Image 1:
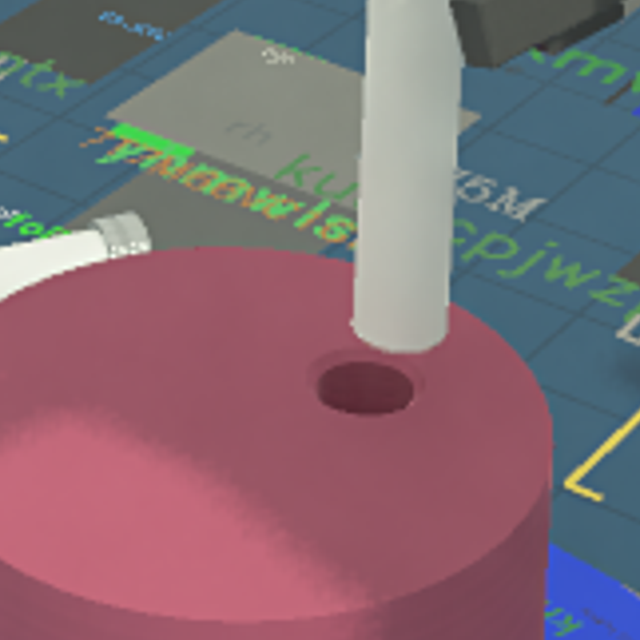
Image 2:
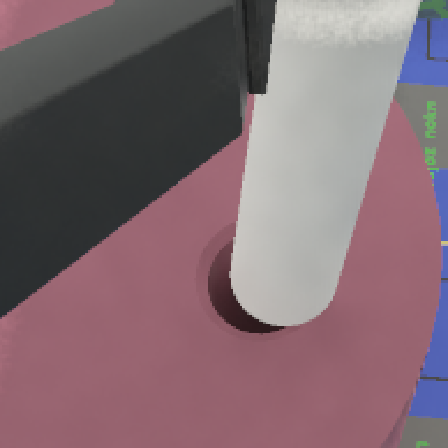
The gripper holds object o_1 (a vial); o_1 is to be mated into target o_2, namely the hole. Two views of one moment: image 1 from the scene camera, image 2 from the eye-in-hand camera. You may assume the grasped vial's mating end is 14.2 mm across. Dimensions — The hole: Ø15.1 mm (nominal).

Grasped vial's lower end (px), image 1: (399, 333)
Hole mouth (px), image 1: (365, 380)
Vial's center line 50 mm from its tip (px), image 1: (415, 27)
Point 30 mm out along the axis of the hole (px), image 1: (369, 209)
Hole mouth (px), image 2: (261, 276)
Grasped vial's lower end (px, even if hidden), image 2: (283, 277)
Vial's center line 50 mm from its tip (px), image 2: (332, 55)
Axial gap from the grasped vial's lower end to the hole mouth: 9 mm
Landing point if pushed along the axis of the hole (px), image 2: (282, 304)
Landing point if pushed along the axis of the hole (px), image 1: (397, 384)

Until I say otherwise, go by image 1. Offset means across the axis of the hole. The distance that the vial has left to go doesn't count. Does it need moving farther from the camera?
Yes.

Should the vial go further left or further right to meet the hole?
left

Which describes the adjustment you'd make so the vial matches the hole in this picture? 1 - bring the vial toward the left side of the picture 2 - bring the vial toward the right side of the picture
1

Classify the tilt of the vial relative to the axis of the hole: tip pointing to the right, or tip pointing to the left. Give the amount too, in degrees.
Left, 1°

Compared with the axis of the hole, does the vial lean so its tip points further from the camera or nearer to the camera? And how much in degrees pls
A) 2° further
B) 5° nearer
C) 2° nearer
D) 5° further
B

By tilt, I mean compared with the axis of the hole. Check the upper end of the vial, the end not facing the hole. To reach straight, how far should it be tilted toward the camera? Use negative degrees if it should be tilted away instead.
5°
